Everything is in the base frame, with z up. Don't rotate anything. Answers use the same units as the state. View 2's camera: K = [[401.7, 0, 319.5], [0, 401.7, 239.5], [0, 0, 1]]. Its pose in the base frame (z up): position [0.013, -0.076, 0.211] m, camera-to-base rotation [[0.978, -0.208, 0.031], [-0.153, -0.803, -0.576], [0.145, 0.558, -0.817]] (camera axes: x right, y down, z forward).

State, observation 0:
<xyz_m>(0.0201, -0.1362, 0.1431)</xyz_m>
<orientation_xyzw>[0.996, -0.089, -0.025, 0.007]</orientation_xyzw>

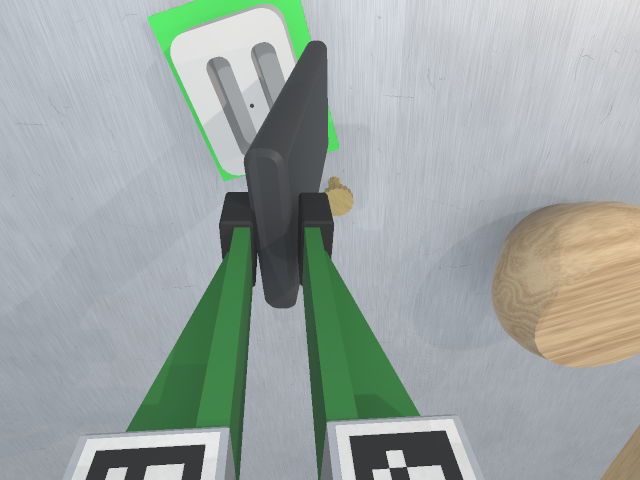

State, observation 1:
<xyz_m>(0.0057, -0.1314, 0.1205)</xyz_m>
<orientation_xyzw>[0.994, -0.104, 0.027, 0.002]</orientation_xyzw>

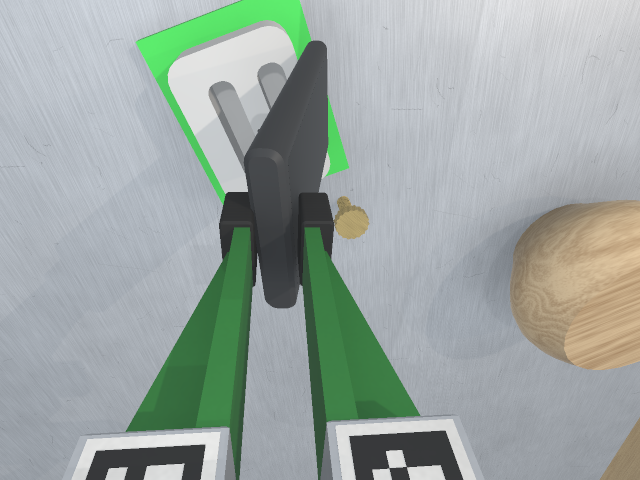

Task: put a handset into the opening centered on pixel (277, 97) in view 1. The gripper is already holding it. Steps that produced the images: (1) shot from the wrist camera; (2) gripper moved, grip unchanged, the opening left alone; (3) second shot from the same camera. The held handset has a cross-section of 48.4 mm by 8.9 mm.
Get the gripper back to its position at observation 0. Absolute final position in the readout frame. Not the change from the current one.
(0.0201, -0.1362, 0.1431)
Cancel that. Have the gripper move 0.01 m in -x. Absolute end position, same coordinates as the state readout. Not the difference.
(-0.0043, -0.1314, 0.1205)
